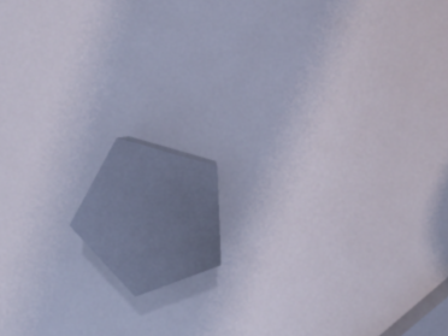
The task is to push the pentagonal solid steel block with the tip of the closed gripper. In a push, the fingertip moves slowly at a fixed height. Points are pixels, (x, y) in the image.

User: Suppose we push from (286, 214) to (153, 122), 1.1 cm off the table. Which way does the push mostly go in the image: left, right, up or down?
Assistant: left

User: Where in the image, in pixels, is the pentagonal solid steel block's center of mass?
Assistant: (155, 214)

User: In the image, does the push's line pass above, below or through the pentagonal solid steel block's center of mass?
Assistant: Above it

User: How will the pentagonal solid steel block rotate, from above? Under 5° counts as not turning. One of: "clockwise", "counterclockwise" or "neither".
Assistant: counterclockwise
